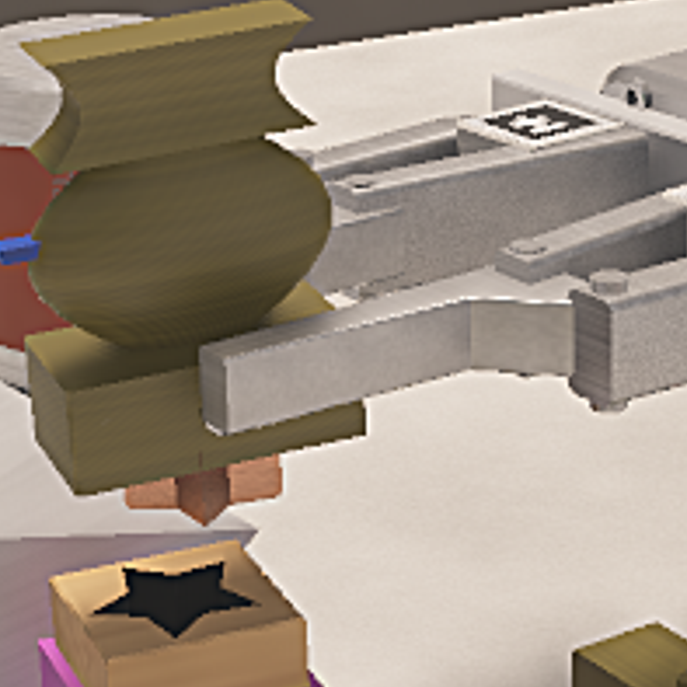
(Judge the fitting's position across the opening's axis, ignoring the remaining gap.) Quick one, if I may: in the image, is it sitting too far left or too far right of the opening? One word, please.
right
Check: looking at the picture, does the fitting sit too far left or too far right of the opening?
Too far right
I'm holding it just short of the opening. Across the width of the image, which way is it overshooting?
To the right.
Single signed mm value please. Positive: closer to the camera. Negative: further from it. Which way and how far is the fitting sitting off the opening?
-1.6
